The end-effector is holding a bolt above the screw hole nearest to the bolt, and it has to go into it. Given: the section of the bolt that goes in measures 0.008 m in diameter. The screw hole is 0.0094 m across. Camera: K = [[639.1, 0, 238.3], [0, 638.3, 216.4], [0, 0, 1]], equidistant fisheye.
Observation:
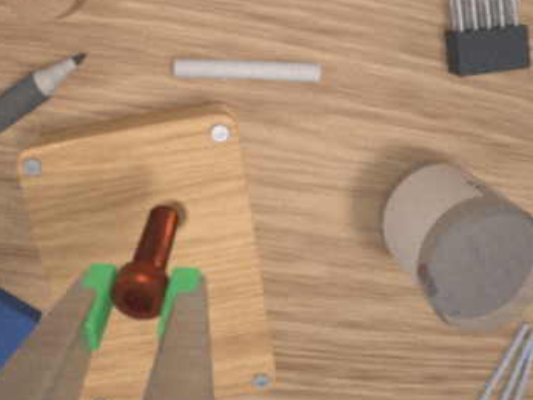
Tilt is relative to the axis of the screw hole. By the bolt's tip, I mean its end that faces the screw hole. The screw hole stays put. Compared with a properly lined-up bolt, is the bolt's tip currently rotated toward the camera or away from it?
The tip is rotated 14.2° toward the camera.

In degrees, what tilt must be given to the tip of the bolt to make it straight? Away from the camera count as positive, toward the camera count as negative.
+14.2°

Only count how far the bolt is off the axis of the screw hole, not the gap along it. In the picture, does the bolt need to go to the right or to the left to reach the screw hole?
It needs to go to the right.

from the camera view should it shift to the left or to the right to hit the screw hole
to the right

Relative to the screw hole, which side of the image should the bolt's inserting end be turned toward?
Left

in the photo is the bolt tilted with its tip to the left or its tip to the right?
right

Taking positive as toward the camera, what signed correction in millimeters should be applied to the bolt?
-10.1 mm

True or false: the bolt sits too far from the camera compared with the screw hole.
False
